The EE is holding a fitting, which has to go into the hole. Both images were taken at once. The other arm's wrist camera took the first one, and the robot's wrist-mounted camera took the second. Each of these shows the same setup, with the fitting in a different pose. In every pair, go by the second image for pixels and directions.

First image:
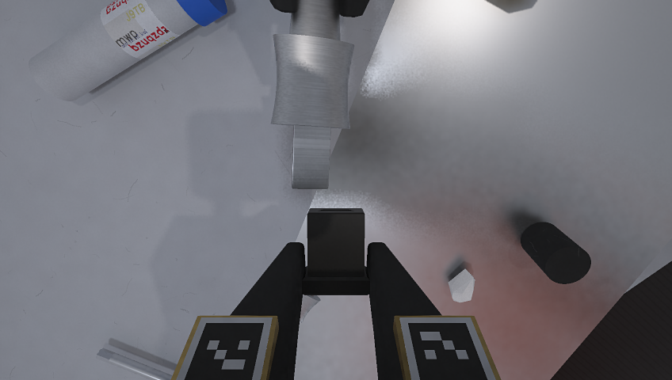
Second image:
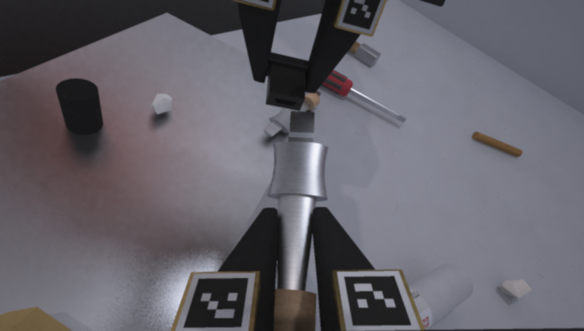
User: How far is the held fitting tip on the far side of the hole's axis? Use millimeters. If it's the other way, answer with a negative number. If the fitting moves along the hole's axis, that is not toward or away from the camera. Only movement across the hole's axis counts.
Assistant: -0.9

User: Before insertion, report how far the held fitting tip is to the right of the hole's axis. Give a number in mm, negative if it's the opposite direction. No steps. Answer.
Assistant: 8.0

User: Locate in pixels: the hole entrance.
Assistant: [285, 102]

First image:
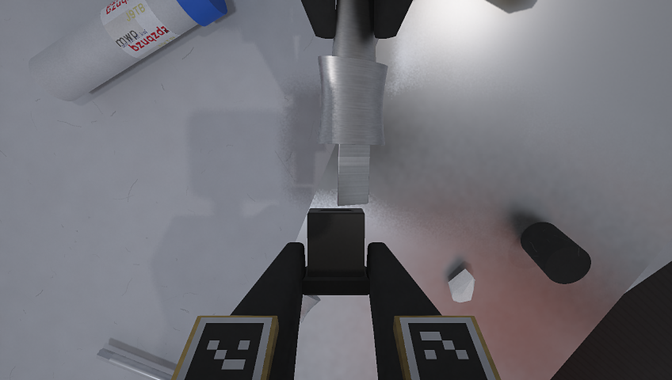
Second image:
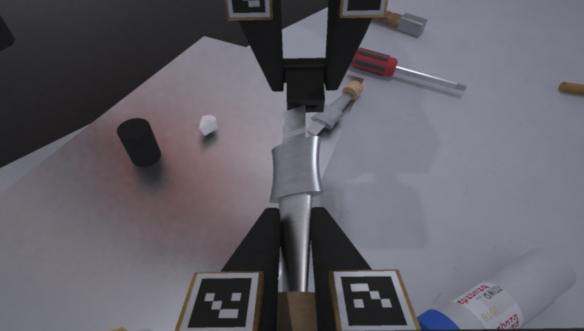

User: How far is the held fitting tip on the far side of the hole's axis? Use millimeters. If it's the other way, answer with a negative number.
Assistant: -0.4

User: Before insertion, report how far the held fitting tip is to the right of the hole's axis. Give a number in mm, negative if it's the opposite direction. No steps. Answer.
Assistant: -4.4

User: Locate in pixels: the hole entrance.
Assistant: [305, 107]

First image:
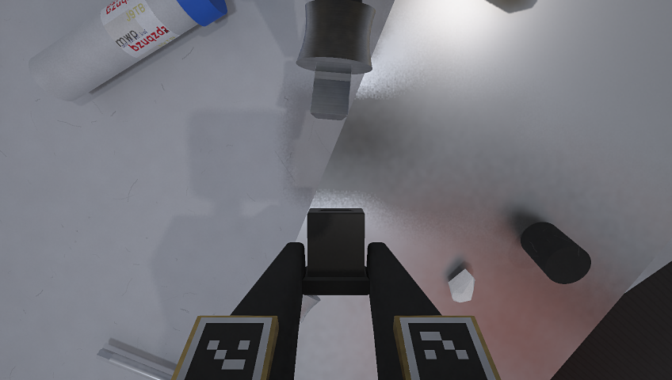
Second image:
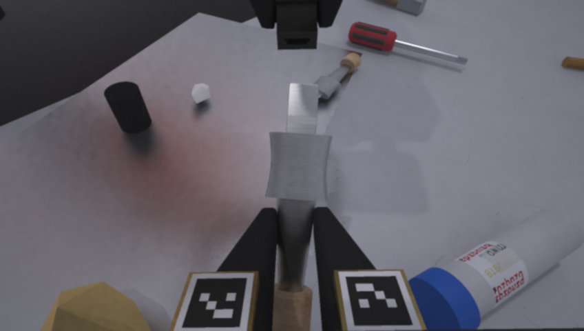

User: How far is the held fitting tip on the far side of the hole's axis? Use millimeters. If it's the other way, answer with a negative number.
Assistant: -4.0

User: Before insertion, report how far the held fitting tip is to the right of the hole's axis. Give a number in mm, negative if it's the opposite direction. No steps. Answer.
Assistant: 2.1

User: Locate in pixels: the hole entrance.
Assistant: [297, 41]

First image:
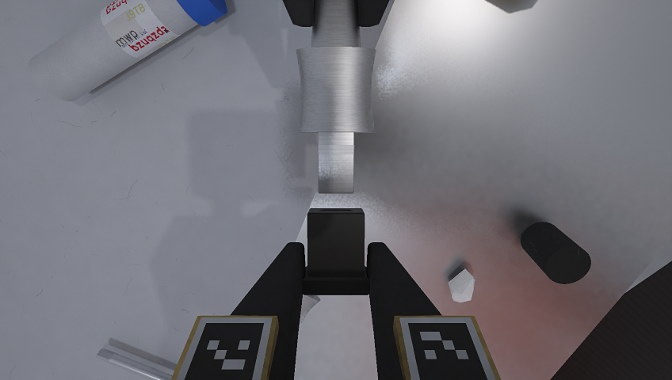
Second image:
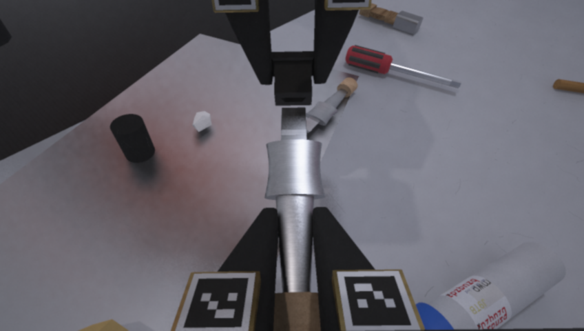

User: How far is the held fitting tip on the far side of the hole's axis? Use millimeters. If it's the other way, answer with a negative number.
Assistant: 0.0

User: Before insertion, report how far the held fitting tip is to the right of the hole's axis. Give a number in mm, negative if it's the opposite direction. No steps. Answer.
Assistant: 0.0

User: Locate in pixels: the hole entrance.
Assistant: [293, 99]
